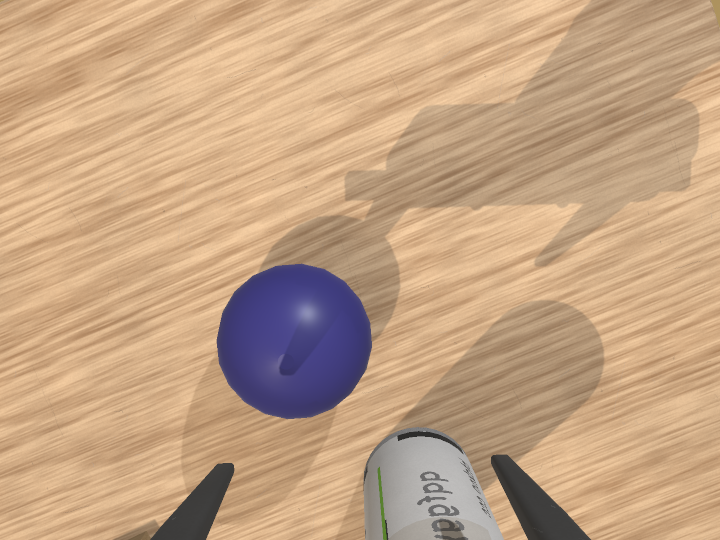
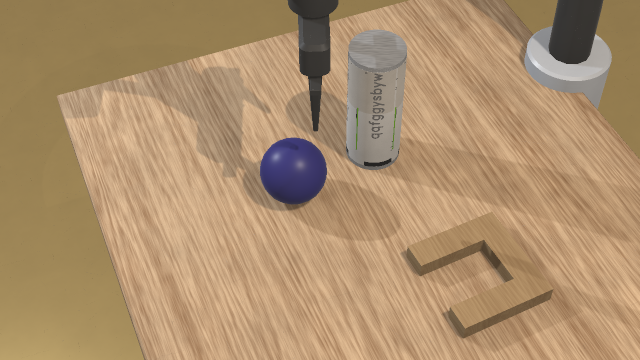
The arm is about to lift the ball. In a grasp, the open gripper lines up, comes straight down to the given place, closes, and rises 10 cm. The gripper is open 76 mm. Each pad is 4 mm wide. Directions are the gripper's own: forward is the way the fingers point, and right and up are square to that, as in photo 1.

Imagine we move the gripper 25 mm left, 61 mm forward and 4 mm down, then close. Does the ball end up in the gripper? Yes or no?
No

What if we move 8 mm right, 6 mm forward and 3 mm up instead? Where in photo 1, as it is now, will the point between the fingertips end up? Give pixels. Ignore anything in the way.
(387, 445)

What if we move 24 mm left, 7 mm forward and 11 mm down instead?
(285, 490)

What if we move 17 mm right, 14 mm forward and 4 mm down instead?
(415, 454)

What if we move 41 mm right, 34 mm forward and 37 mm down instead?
(475, 513)

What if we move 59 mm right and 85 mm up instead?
(567, 166)

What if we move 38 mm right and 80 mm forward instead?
(446, 376)
